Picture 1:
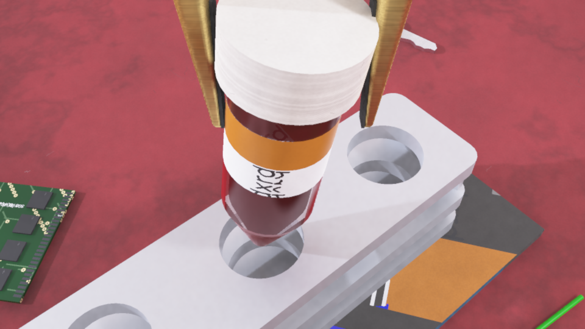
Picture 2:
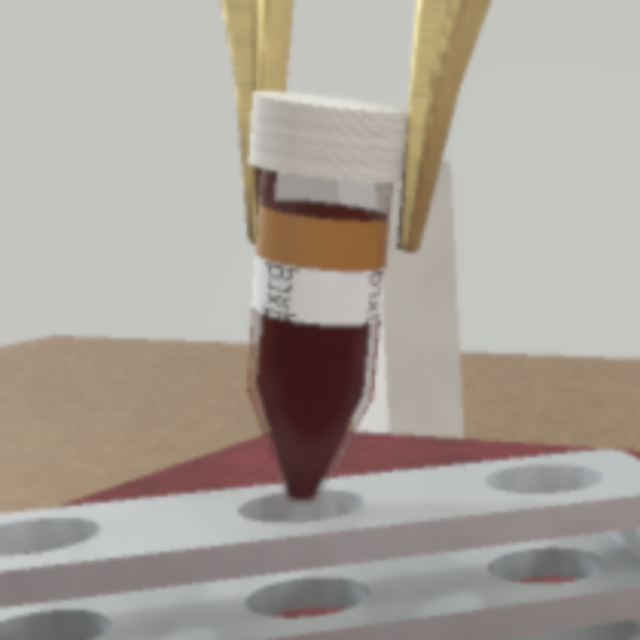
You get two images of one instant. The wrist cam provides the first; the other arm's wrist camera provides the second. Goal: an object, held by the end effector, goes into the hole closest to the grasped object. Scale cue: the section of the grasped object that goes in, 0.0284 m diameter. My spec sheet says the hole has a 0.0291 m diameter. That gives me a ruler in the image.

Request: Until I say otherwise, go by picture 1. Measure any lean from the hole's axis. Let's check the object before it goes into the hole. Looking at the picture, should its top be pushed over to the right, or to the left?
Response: Left

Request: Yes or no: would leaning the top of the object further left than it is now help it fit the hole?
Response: yes

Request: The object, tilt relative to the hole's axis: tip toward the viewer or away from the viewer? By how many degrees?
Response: away, 2°
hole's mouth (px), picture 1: [261, 239]
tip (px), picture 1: [261, 237]
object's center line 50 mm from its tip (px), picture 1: [277, 141]
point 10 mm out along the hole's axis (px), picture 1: [259, 224]
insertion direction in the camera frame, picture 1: [0.04, 0.62, 0.78]
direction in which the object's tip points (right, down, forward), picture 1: [-0.13, 0.61, 0.78]
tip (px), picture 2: [301, 498]
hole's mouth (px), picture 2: [301, 505]
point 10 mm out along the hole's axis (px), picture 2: [298, 463]
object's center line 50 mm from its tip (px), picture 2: [319, 285]
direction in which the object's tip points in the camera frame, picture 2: [-0.12, 0.96, 0.26]
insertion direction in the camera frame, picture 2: [0.03, 0.98, 0.20]
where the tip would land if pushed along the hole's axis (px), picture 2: [301, 505]
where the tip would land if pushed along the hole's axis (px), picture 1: [261, 239]

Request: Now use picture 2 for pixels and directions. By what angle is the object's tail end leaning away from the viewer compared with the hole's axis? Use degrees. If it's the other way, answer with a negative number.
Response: -5
